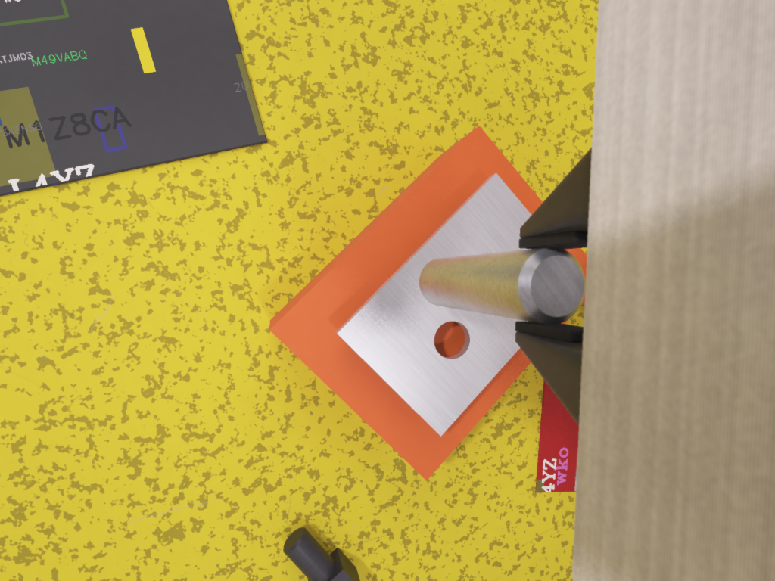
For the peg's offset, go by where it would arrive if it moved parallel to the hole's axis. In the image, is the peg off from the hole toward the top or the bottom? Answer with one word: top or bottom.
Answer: top
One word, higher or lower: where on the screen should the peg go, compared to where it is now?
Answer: lower
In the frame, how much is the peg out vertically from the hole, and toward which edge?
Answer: 23.2 mm, toward the top edge
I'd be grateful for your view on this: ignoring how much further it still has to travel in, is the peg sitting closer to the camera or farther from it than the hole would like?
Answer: closer
